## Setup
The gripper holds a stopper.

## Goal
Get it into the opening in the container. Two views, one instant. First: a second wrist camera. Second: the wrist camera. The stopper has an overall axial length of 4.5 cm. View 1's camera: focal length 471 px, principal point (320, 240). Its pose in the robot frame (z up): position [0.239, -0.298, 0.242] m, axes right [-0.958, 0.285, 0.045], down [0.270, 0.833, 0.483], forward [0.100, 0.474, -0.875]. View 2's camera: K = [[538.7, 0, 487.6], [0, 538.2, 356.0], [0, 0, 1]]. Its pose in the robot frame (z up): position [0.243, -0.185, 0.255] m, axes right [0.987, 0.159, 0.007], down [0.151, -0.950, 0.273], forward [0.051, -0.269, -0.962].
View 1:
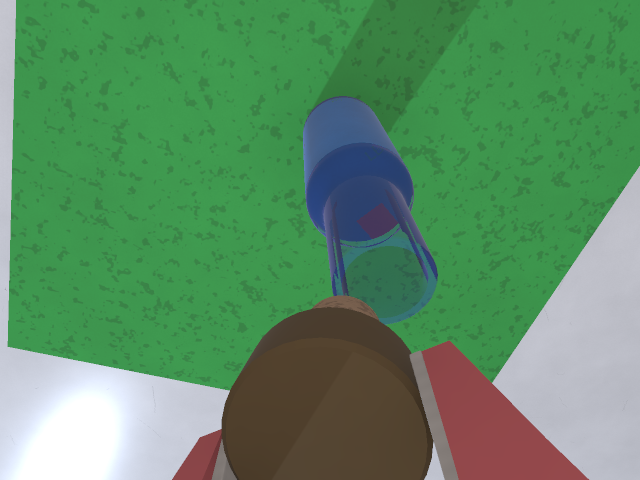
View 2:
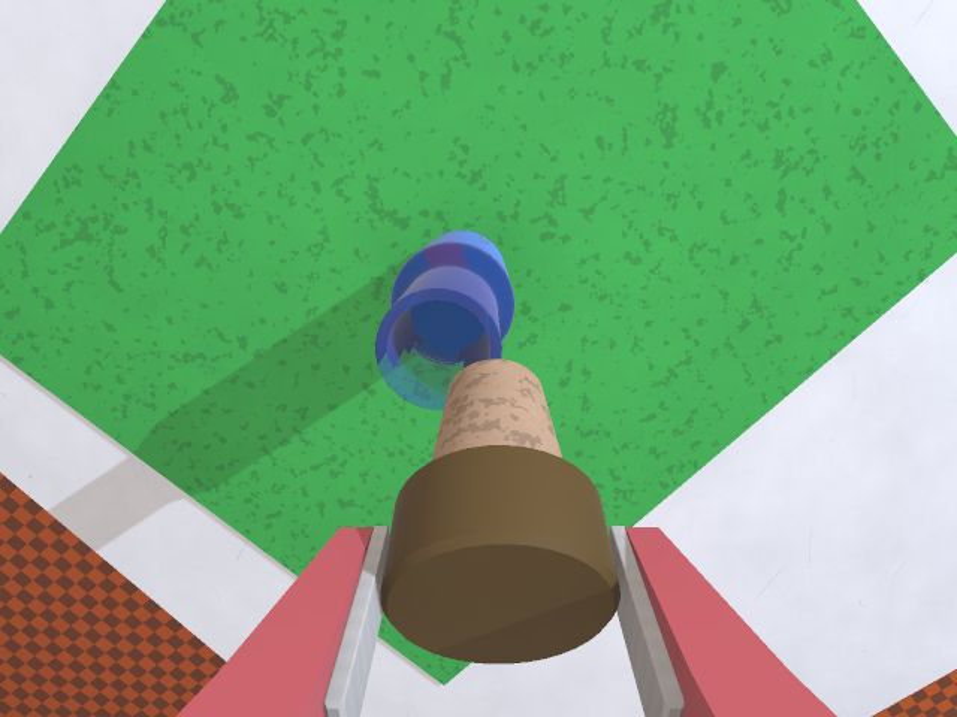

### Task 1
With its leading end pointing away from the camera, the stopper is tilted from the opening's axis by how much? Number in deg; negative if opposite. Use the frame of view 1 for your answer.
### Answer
20

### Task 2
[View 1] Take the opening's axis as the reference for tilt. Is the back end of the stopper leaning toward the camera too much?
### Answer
Yes

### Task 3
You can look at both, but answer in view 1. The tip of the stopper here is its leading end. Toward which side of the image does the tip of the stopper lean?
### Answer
Right

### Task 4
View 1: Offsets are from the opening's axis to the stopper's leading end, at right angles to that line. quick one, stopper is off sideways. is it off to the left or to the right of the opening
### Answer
to the left

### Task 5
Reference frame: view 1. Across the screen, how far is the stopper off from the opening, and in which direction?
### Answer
13.6 mm to the left
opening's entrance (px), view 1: (385, 283)
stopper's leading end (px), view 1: (342, 333)
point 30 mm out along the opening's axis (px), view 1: (407, 359)
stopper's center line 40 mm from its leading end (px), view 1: (327, 424)
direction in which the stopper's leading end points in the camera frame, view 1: [0.11, -0.18, 0.98]
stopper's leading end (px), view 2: (495, 397)
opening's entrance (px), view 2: (438, 351)
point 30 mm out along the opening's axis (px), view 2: (425, 395)
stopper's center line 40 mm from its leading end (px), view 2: (499, 579)
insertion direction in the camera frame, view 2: [-0.01, -0.27, 0.96]
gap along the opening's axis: 18.7 mm
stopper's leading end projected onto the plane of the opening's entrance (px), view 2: (493, 369)
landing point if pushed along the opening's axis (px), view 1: (336, 289)

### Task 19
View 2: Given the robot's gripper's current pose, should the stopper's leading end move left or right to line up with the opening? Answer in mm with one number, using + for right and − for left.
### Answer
-13.4

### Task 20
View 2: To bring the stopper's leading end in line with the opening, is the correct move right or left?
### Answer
left
